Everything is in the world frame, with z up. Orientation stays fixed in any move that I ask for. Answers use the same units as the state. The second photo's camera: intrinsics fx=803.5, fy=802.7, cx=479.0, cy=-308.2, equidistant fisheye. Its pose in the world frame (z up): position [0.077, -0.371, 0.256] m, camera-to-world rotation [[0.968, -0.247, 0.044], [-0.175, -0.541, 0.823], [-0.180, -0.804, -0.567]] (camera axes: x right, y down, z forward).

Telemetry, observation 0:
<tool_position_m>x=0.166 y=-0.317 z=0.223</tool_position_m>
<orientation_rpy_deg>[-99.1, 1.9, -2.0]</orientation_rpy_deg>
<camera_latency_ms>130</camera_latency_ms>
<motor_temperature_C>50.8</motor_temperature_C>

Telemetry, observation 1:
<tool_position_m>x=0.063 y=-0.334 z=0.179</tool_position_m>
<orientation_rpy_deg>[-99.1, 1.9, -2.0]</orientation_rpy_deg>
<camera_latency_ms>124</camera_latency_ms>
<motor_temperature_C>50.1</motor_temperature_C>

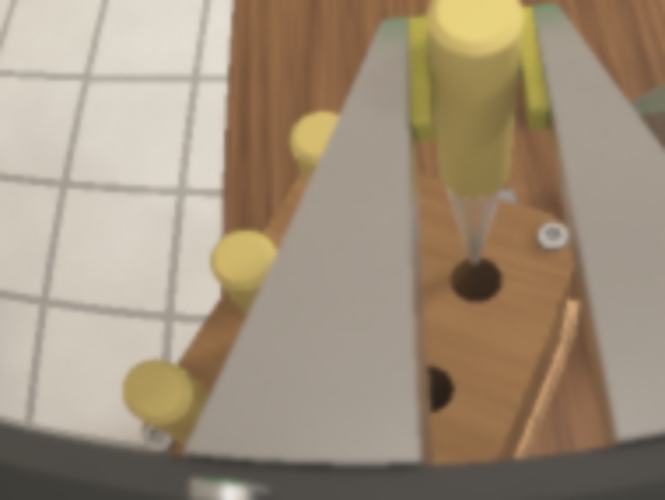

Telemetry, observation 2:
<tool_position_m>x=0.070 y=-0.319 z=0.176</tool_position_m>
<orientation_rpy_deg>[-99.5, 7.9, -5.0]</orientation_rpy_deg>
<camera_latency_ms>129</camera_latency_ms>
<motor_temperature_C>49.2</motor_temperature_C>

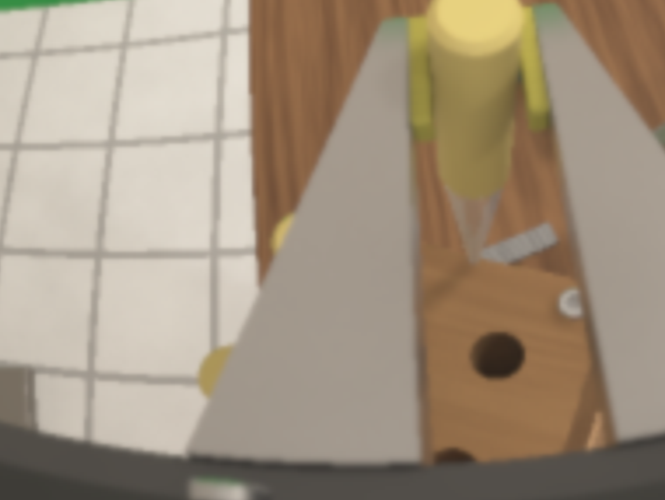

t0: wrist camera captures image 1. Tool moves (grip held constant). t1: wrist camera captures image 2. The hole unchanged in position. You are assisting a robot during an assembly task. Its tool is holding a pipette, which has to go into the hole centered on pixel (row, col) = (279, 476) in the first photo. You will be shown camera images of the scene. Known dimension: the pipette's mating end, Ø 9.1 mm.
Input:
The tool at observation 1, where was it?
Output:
x=0.063 y=-0.334 z=0.179
